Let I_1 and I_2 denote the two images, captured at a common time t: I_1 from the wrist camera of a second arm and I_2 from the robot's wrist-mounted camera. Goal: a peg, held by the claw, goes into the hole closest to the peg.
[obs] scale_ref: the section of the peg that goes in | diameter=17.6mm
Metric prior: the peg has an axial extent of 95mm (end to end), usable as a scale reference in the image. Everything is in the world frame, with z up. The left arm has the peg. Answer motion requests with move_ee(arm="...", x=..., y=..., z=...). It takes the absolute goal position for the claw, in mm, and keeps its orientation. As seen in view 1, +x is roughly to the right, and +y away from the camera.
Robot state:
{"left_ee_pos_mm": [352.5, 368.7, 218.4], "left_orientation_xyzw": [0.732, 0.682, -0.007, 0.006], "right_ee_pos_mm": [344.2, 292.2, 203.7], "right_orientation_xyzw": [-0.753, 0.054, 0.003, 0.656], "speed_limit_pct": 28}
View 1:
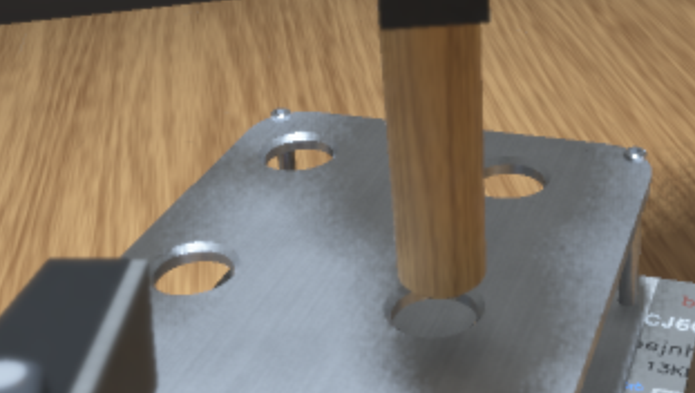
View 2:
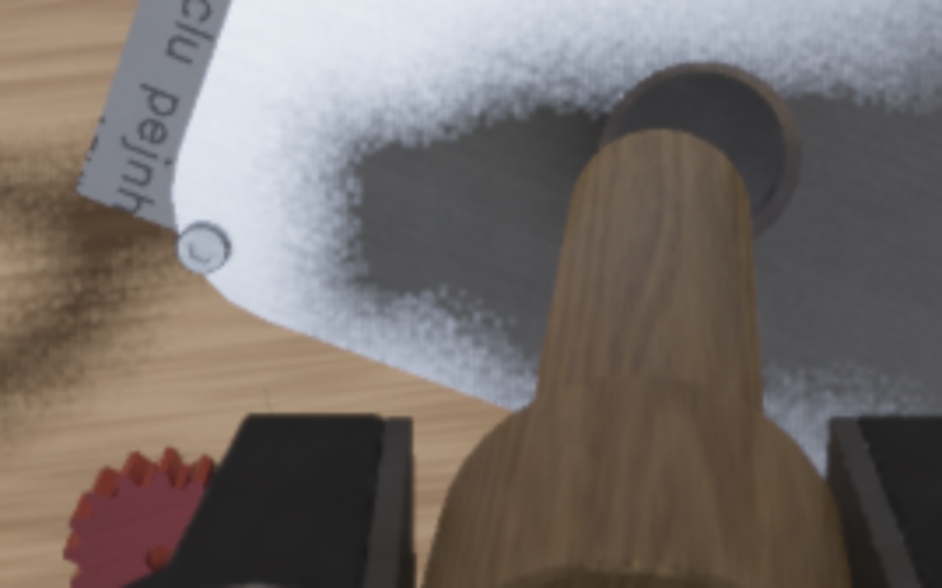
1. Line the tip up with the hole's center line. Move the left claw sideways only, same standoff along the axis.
move_ee(arm="left", x=351.0, y=373.4, z=218.4)
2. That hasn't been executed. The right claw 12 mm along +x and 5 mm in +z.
move_ee(arm="right", x=356.2, y=292.2, z=208.7)
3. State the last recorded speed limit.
28%
